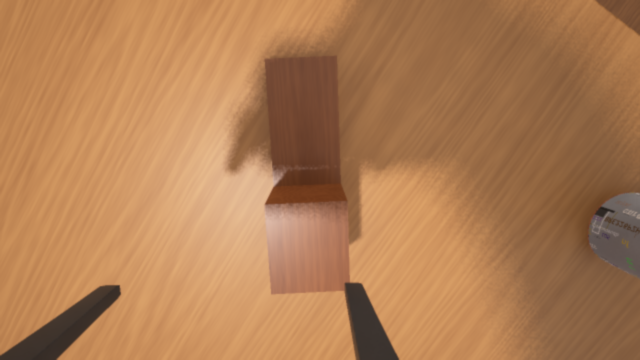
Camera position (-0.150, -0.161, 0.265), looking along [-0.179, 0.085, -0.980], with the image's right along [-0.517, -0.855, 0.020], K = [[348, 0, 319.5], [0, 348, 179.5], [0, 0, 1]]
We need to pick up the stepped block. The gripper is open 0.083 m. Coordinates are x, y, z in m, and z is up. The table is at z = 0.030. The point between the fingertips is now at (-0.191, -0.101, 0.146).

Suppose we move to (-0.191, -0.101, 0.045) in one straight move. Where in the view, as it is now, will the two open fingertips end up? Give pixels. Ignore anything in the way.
(203, 211) and (330, 211)

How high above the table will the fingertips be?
0.015 m

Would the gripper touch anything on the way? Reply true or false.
true
